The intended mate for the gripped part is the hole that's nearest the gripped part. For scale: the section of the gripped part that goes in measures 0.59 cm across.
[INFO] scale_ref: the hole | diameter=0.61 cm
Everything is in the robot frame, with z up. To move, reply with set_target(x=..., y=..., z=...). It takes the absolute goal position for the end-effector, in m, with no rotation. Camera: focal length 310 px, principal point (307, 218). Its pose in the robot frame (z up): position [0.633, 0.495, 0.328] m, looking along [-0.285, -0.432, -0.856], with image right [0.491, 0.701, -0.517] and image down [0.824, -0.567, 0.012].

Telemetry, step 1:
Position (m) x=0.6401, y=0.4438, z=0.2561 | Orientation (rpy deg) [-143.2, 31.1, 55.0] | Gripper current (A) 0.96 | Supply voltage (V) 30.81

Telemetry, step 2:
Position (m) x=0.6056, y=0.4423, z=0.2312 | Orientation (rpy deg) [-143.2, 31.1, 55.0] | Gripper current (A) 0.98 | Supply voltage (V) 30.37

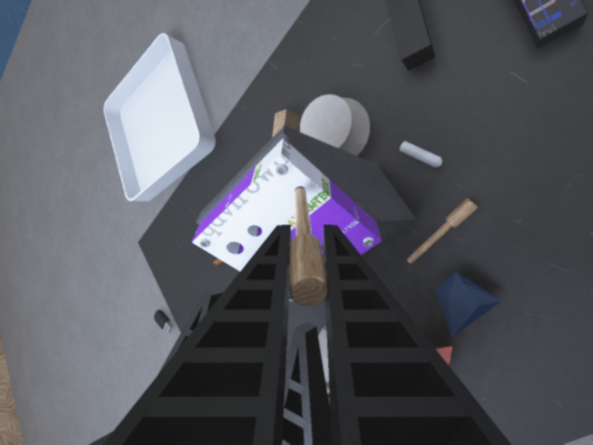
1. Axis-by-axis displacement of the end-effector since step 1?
x=-0.0345, y=-0.0015, z=-0.0249

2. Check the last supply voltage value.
30.37 V

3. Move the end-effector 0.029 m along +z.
set_target(x=0.6056, y=0.4423, z=0.2602)
